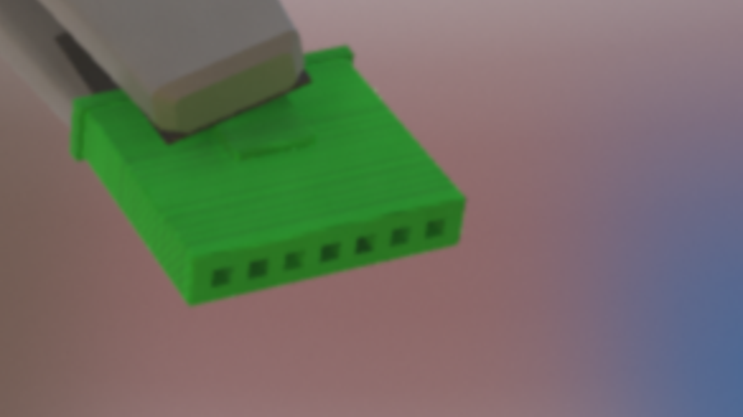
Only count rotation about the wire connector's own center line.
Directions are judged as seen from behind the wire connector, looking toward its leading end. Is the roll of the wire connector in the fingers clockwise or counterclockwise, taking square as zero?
Counterclockwise

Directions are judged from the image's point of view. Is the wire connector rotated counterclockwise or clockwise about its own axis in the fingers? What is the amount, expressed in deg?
Clockwise, 15°

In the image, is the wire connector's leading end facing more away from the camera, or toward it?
Toward

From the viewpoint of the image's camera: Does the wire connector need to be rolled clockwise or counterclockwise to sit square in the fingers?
Counterclockwise
